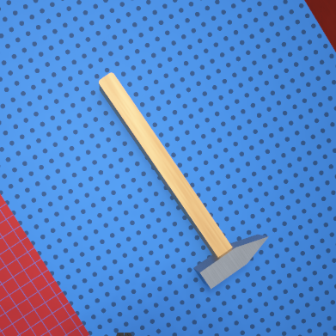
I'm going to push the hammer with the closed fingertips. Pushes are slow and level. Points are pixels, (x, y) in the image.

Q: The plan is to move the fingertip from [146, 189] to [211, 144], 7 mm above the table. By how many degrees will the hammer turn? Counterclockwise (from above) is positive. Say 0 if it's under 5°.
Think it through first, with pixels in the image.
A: In the image, it goes mostly right.
The center of mass is at [216, 246].
The push's line passes above the center of mass.
Pushing right, above the center of mass, turns it clockwise.
Answer: -34
